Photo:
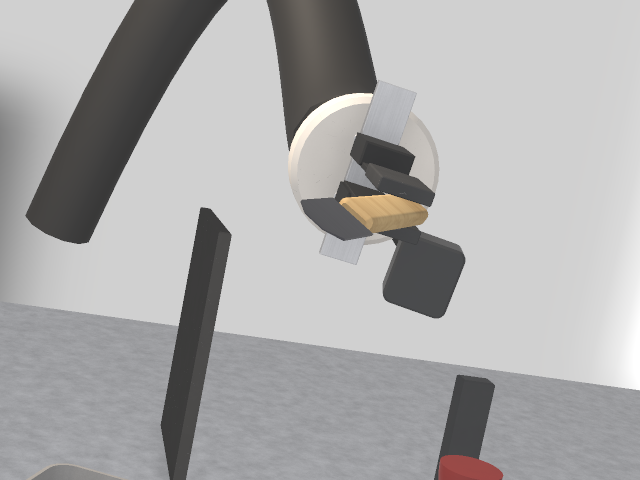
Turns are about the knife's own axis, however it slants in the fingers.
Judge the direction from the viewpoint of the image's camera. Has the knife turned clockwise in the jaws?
Yes

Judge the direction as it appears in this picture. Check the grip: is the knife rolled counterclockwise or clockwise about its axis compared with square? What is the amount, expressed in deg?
Clockwise, 19°

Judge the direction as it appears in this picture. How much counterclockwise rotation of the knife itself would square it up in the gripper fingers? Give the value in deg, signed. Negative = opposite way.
19

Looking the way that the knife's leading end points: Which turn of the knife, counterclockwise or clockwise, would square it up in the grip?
Clockwise
